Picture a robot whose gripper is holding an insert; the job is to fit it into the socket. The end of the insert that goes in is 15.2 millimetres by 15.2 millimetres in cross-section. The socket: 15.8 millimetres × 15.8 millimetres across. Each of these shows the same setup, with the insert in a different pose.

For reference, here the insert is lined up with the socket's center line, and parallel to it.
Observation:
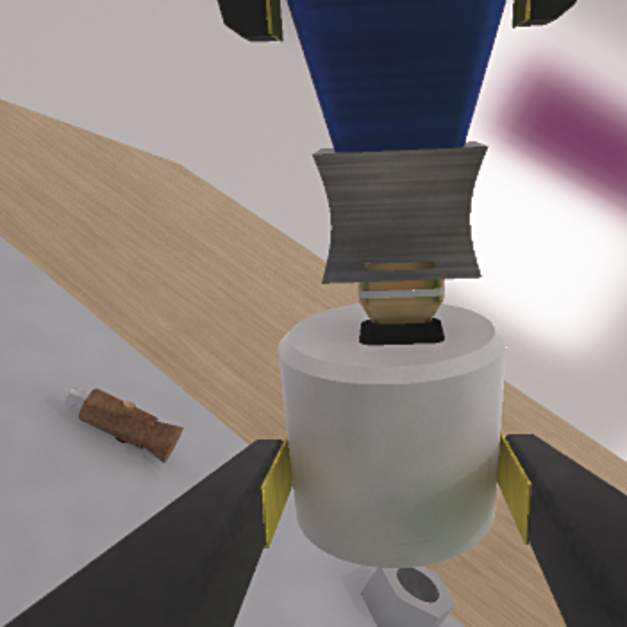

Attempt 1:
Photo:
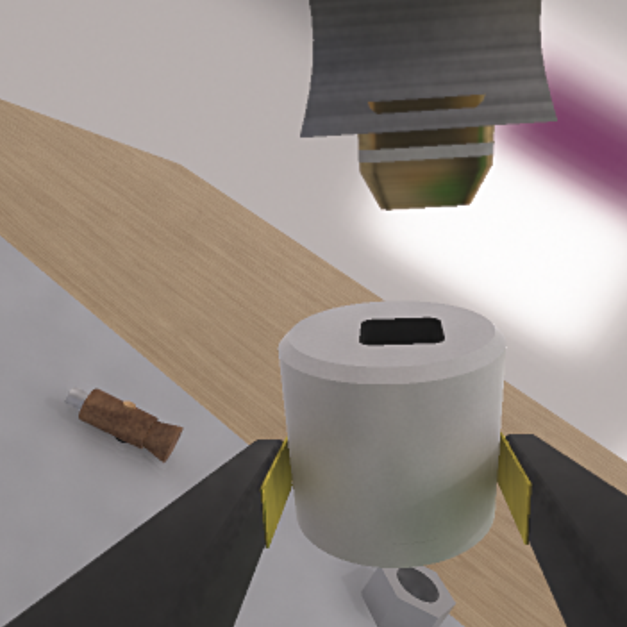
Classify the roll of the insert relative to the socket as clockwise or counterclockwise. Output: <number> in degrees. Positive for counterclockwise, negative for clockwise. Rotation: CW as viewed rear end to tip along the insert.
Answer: -1

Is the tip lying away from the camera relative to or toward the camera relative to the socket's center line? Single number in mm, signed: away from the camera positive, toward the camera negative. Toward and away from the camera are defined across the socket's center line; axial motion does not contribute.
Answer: -32.0

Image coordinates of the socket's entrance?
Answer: [401, 330]

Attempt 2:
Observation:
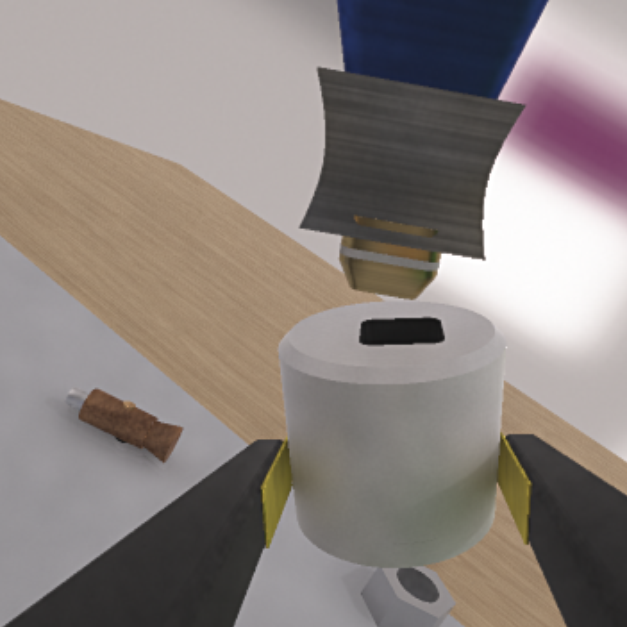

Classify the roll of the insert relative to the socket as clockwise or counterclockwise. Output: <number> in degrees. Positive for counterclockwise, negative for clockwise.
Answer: -1

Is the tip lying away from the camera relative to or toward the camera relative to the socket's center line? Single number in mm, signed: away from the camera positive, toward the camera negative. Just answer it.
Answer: -13.4

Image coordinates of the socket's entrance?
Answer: [401, 330]

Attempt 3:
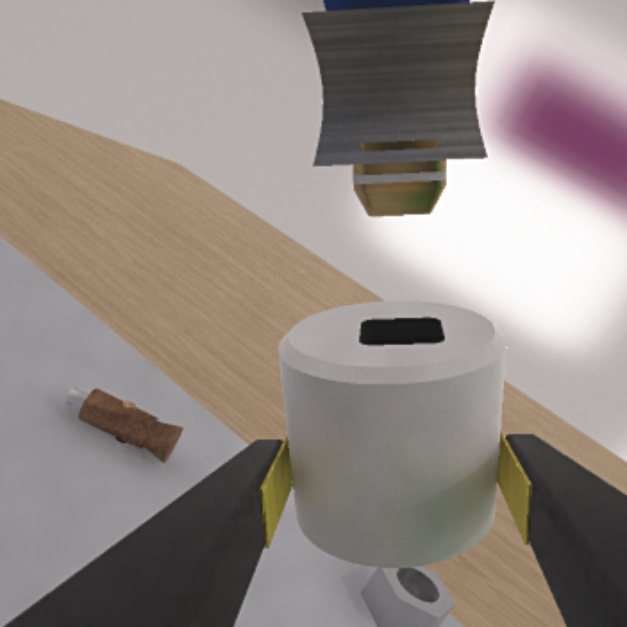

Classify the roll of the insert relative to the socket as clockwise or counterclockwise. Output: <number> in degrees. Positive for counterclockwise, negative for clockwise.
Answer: 0

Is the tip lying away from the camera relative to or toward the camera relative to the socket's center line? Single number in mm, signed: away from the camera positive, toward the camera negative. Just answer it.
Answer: -0.1

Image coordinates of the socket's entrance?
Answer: [401, 330]

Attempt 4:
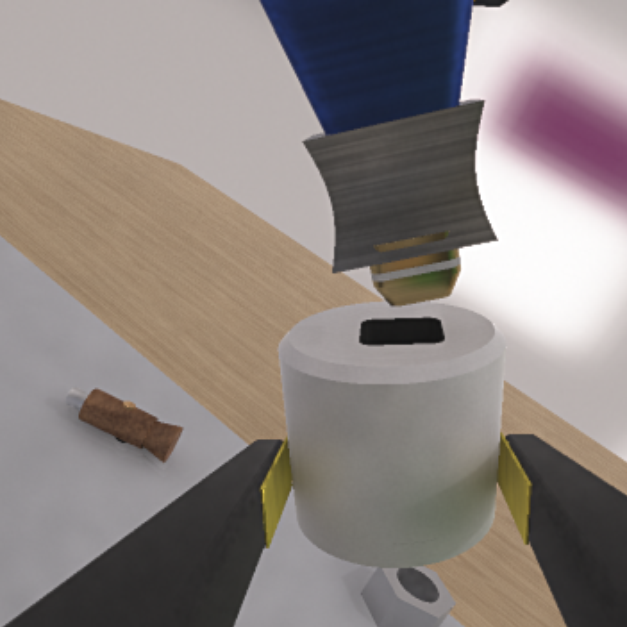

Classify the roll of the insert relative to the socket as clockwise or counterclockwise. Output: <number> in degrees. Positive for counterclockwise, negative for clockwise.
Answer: 0

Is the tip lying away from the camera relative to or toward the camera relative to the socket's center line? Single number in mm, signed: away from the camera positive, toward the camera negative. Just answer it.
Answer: -2.5

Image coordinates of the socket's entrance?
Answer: [401, 330]

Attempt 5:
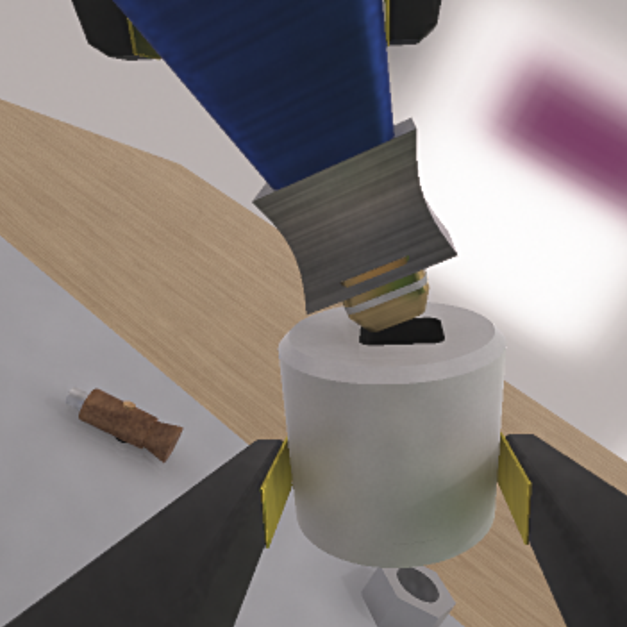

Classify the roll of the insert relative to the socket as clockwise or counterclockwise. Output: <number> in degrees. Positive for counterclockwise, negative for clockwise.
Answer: 0

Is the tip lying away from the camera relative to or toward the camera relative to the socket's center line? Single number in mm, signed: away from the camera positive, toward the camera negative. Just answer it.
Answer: -1.4

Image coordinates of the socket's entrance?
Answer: [401, 330]

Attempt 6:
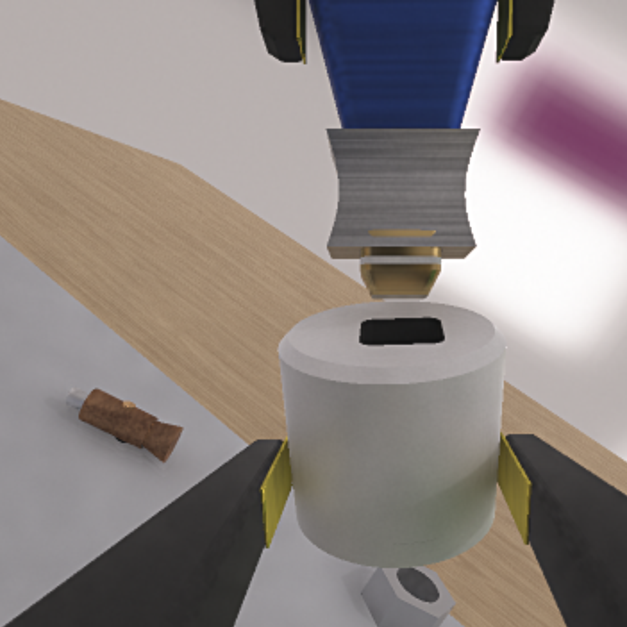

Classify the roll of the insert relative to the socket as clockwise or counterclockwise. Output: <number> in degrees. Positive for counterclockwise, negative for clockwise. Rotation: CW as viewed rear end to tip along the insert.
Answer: 2

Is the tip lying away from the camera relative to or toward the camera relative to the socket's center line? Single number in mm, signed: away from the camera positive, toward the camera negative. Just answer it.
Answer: 6.7

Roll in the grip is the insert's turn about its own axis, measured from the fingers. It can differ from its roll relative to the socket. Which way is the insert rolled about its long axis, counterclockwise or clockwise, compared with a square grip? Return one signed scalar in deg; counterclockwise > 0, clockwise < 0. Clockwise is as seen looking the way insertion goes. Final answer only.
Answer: 0

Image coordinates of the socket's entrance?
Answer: [401, 330]

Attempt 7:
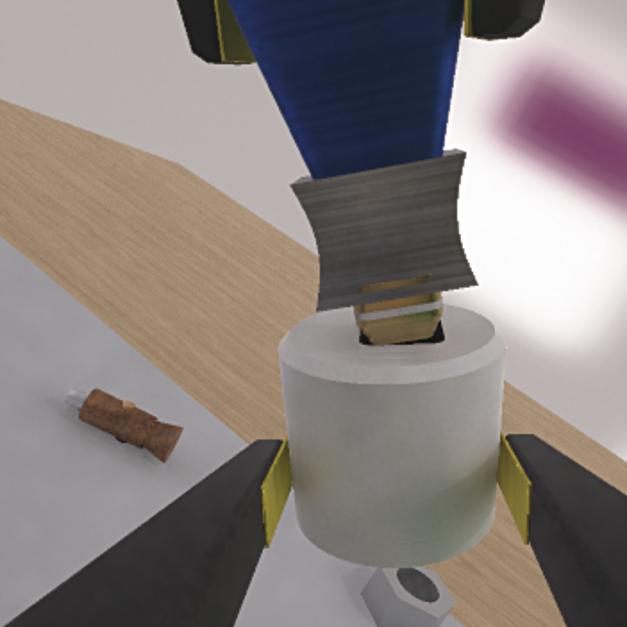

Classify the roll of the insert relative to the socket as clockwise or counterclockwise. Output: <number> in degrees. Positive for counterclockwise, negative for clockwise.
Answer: 0

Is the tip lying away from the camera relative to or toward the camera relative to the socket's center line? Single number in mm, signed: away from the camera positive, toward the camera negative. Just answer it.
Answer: -4.0

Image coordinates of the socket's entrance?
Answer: [401, 330]
